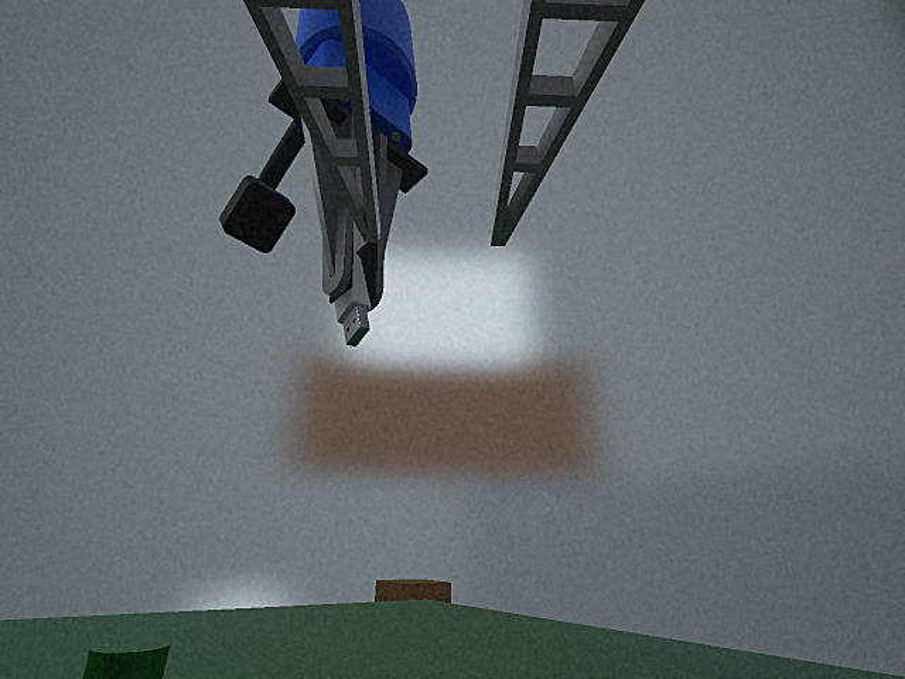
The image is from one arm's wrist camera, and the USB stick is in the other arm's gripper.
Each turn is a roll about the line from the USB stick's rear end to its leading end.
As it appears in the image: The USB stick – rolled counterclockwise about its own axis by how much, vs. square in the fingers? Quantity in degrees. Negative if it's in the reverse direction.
+7
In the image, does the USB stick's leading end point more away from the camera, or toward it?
Toward
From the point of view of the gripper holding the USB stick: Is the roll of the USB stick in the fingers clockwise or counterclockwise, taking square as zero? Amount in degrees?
Clockwise, 7°
